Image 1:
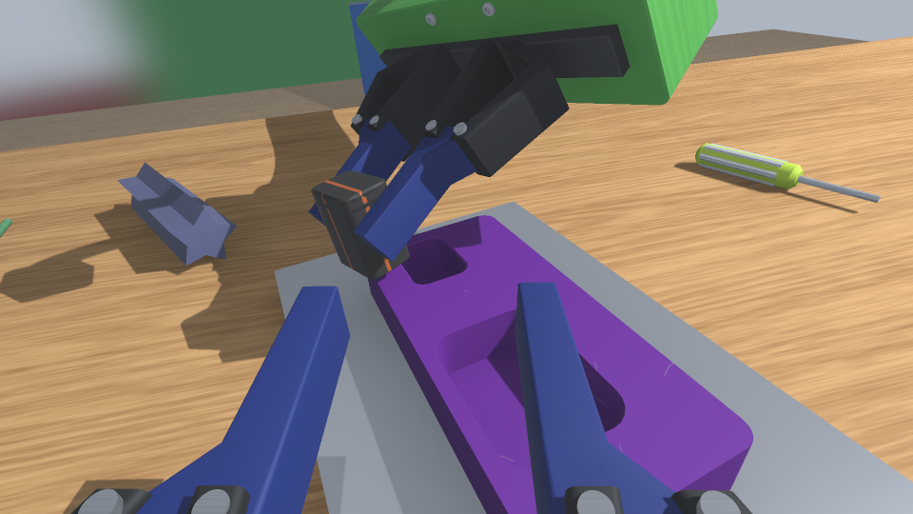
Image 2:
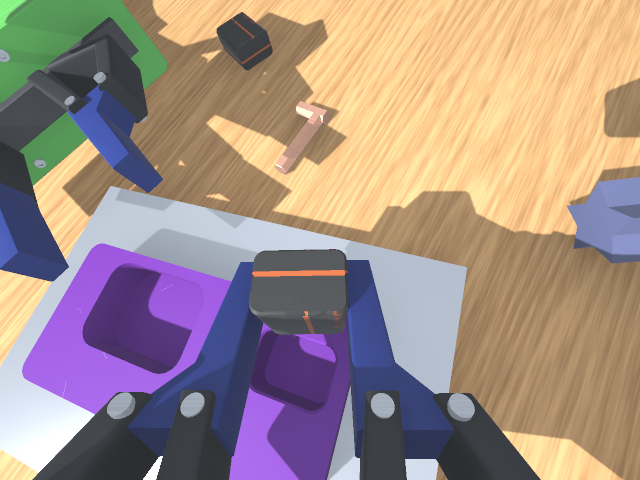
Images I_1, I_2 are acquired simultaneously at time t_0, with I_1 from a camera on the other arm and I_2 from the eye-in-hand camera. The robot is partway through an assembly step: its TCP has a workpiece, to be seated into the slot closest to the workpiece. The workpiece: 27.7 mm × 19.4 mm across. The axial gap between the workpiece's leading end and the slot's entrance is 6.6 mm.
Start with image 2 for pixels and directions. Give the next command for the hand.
Swing the workpiece's rear end 6 deg left and 5 deg toward the bottom of the picture, pivoting on its leading end. Twist it 18 deg clockwise, as seen from its rear end. Shift the workpiece 7.9 mm left and 21.4 mm toward the bottom of the picture. Then slide it straight in.
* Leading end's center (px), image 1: [375, 259]
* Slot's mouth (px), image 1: [429, 258]
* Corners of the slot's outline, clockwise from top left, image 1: [391, 249], [439, 235], [470, 268], [417, 286]
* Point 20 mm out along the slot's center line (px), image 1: [424, 217]
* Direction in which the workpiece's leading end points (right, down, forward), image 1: [0.22, 0.83, 0.51]
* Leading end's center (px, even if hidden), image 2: [308, 308]
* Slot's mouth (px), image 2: [291, 367]
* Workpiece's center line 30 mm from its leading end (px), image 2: [300, 284]
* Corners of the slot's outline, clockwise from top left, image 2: [265, 325], [338, 349], [321, 416], [244, 385]
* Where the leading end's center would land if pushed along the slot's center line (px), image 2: [312, 310]
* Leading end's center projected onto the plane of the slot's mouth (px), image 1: [377, 273]
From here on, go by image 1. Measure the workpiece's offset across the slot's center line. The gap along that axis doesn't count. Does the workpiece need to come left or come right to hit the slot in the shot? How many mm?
Right, 22.3 mm
